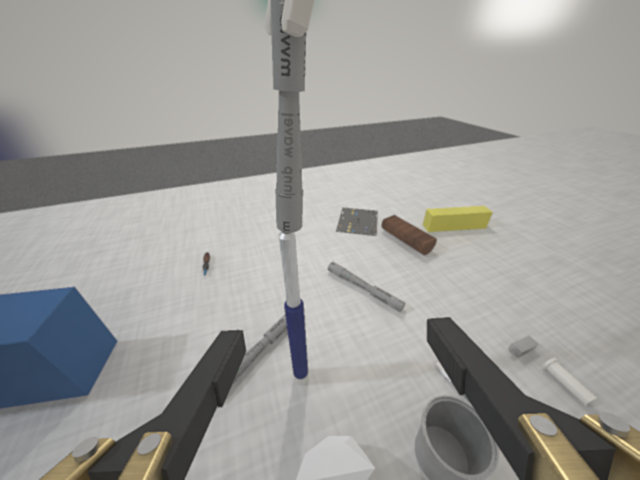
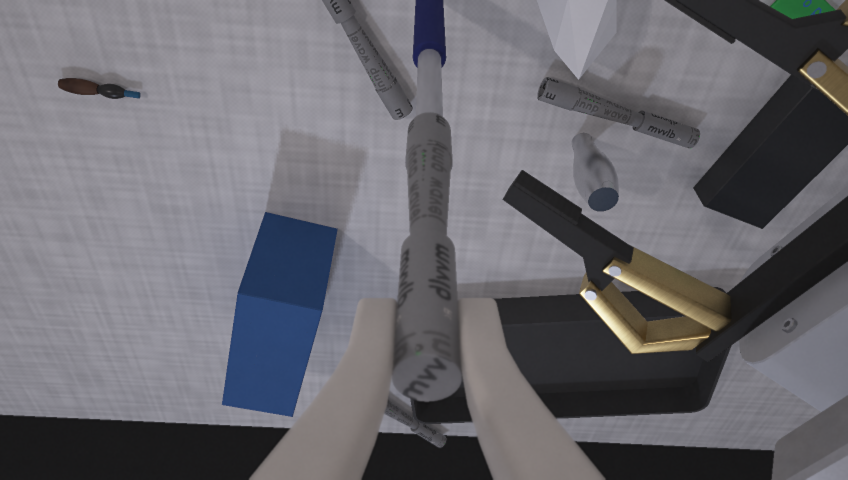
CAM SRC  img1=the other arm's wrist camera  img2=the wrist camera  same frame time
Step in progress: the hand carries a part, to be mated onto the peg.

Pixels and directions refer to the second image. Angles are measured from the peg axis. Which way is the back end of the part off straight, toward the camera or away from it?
Toward the camera, by 5°.
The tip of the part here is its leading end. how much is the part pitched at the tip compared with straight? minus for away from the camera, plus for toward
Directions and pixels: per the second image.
-5°
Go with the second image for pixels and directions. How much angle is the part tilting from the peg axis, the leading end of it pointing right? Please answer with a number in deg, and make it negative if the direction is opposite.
0
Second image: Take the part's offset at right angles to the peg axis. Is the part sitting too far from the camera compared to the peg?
No
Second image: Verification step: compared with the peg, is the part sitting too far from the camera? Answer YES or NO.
NO
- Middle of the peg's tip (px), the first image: (286, 231)
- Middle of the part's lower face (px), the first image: (289, 226)
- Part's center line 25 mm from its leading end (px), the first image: (289, 178)
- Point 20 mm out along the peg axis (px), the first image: (282, 195)
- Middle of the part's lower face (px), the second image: (429, 132)
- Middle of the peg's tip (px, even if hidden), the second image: (429, 132)
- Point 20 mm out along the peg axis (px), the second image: (429, 169)
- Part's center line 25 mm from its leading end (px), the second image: (428, 173)
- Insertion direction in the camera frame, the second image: [0.00, -0.65, 0.76]
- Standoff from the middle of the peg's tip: 2.7 mm
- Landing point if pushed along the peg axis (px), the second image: (429, 127)
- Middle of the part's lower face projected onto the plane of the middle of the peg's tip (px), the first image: (289, 230)
